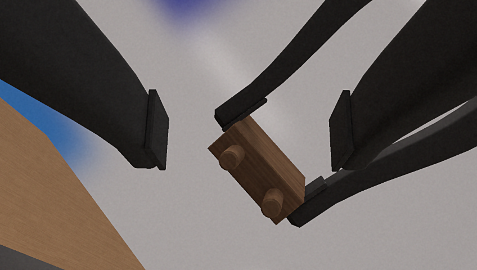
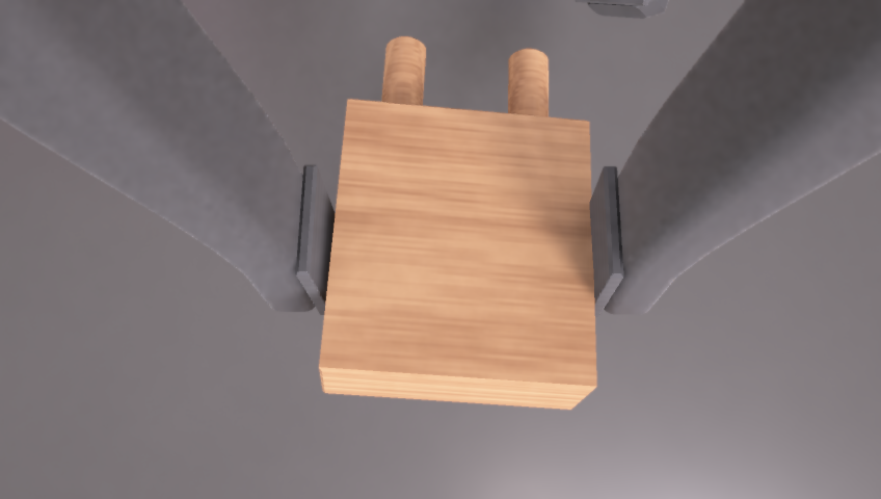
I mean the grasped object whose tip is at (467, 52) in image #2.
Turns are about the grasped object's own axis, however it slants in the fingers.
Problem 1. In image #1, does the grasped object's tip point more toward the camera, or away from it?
toward

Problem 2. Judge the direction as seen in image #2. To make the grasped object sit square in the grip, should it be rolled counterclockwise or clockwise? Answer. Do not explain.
counterclockwise

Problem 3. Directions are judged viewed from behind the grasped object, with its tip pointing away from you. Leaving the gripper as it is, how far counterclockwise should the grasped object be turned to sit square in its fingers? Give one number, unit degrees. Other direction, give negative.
6

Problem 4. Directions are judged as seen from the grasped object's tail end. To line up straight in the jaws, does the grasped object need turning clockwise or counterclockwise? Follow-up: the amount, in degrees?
6° counterclockwise
